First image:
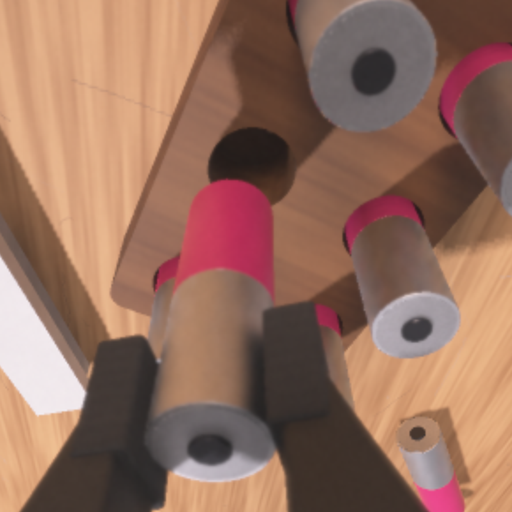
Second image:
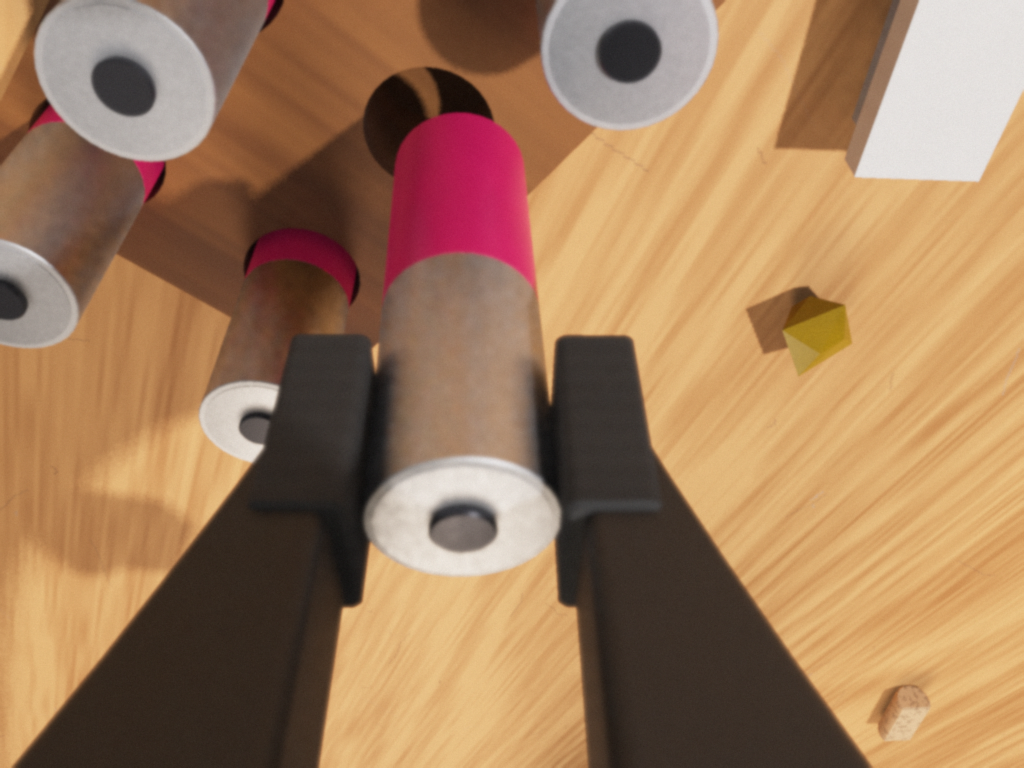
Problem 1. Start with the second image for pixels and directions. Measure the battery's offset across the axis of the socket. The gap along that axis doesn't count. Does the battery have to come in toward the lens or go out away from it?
out

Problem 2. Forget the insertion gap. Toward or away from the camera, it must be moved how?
Away from the camera

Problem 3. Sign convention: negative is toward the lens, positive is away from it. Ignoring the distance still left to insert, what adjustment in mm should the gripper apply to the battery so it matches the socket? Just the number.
2.9

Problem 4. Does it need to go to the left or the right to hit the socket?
left

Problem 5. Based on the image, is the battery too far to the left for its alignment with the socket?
No

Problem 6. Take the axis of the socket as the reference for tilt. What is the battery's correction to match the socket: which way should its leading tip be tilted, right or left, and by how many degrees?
Right, 2 degrees

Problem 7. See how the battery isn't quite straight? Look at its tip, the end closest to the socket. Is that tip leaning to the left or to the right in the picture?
Left

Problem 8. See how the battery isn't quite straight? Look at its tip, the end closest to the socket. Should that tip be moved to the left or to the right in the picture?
Right
